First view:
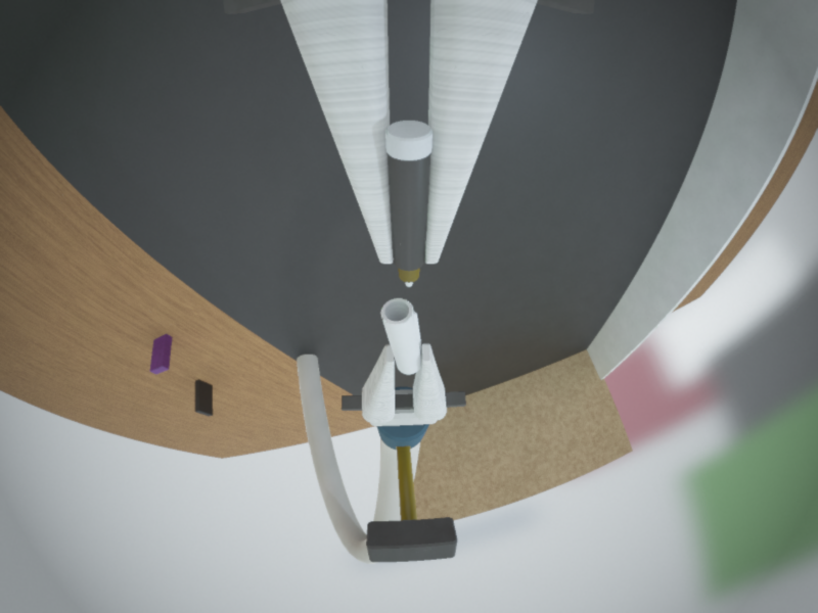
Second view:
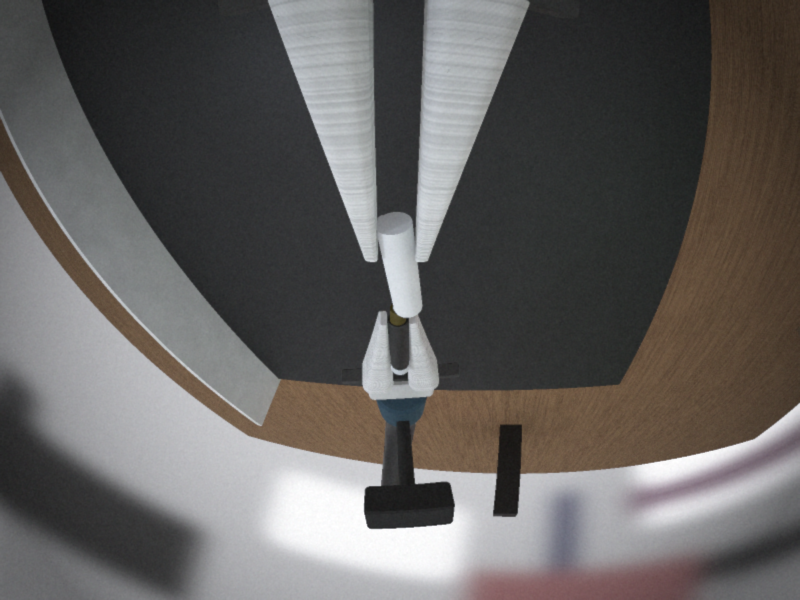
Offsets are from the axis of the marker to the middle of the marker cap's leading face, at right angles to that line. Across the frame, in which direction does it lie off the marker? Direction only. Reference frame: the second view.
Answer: right

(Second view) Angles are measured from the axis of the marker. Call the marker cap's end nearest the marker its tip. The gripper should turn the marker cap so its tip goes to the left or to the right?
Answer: So the tip goes to the left.

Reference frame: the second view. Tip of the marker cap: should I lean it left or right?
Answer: Left.

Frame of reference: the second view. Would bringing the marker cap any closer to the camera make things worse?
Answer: Yes

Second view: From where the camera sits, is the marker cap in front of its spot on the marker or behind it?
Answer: in front

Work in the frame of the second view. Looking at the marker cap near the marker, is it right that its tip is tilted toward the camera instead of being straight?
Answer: No
